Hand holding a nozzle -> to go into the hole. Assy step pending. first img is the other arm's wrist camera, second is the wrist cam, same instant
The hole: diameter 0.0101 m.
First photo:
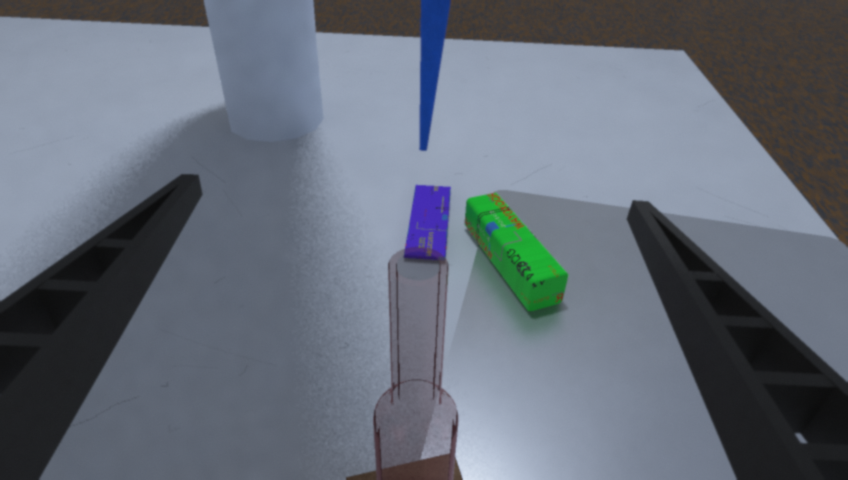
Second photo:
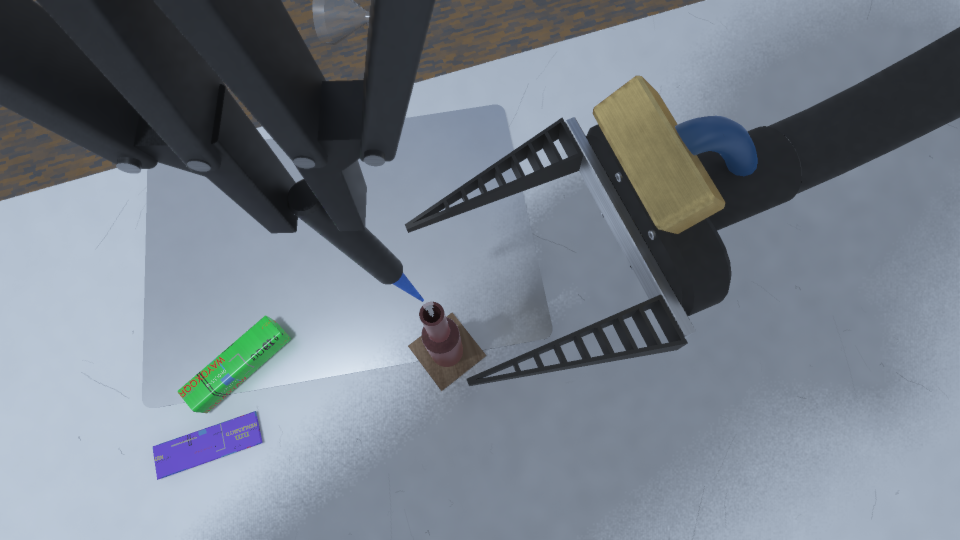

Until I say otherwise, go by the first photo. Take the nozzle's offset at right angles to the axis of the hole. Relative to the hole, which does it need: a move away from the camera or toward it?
toward
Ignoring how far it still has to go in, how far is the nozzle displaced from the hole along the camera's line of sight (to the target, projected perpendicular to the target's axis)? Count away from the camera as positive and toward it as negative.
+1.6 mm
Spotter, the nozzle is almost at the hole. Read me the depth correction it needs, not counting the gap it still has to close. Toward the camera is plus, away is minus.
+1.6 mm
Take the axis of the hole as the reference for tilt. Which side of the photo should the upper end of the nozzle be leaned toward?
The left.
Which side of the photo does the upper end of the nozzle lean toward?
The right.
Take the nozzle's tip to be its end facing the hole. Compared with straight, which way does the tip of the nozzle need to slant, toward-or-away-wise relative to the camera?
Away from the camera
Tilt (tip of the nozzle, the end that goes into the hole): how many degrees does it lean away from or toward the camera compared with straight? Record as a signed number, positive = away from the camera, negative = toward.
-9.2°
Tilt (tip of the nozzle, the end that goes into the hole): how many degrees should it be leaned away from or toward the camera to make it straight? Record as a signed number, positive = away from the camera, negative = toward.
9.2°
